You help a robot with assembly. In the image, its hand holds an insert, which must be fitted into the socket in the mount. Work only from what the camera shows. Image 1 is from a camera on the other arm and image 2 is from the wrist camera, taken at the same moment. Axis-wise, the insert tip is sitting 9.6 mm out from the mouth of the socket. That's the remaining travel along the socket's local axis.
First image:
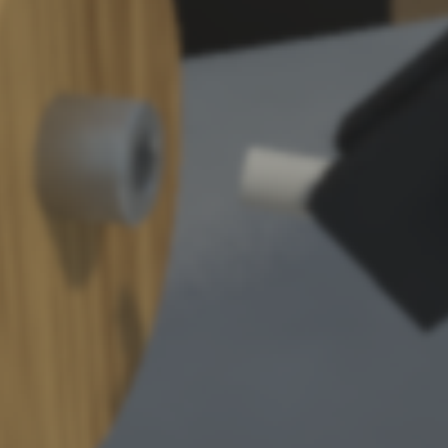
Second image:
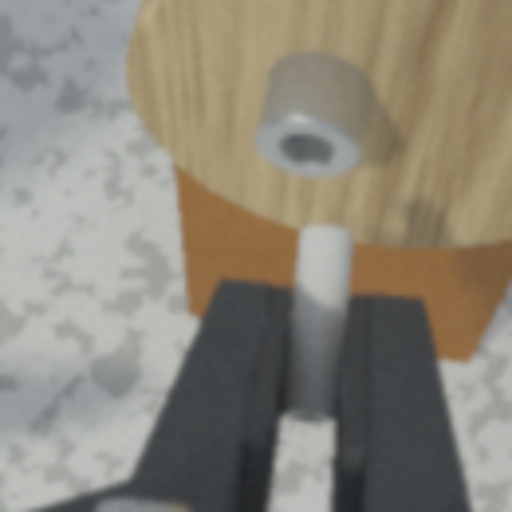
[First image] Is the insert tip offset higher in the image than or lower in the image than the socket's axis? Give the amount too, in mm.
0 mm

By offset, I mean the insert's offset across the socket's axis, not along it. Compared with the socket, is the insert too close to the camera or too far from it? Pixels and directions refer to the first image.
Too far

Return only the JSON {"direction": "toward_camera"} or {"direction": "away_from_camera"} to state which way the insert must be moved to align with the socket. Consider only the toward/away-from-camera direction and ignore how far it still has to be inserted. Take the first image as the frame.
{"direction": "toward_camera"}

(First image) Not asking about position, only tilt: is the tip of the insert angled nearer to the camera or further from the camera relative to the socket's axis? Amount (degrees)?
nearer, 5.8 deg
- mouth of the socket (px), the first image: [144, 164]
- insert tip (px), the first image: [247, 177]
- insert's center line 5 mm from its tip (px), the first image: [295, 185]
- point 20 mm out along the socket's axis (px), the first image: [338, 183]
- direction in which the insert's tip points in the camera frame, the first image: [-0.98, -0.17, 0.14]
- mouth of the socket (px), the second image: [307, 150]
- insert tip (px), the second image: [327, 235]
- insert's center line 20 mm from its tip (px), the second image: [310, 401]
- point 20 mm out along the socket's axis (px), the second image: [278, 302]
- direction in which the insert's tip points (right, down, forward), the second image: [0.11, -0.96, 0.27]
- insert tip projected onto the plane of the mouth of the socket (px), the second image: [339, 165]
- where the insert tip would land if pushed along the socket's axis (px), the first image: [158, 168]

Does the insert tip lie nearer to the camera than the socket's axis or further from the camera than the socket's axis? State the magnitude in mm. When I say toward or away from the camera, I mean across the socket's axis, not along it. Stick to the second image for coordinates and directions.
further, 2 mm

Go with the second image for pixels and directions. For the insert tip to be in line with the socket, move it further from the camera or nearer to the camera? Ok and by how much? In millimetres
nearer, 2 mm
